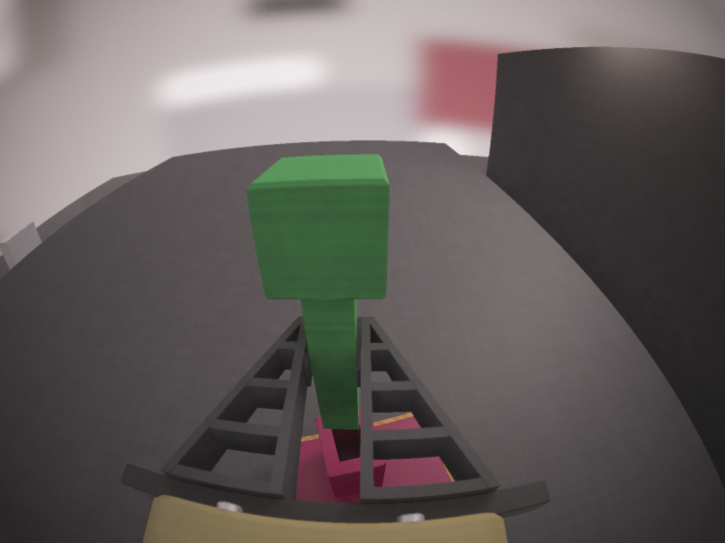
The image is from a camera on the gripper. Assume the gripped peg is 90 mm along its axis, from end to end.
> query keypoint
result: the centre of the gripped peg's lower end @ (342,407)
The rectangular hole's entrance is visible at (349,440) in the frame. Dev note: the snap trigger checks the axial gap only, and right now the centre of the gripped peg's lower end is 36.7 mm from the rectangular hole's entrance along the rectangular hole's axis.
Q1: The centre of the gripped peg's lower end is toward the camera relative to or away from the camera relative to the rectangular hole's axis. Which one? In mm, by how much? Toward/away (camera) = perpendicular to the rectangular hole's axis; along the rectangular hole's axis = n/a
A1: Toward, 3 mm

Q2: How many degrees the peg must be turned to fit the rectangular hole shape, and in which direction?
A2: 15.2° counterclockwise

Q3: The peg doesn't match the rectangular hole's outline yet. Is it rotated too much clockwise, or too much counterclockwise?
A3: It's rotated too much clockwise.

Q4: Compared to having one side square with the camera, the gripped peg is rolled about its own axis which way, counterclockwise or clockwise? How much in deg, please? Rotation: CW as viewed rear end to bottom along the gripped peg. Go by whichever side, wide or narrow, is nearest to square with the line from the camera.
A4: Clockwise, 7.2°

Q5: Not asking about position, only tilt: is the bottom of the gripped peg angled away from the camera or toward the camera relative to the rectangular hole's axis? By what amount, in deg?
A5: Toward, 2.5°

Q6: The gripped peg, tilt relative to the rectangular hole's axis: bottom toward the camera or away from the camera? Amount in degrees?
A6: Toward, 2.5°

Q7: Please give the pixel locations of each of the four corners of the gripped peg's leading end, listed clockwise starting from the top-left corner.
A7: (327,388), (359,388), (358,429), (323,428)

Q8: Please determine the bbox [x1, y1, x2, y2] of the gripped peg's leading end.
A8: [323, 388, 359, 429]

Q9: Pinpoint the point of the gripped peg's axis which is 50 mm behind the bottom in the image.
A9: (332,306)

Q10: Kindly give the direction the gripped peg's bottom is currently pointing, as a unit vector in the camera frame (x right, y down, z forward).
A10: [0.01, 0.85, 0.52]

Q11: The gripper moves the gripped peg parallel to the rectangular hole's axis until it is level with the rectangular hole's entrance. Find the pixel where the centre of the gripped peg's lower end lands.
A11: (346,446)
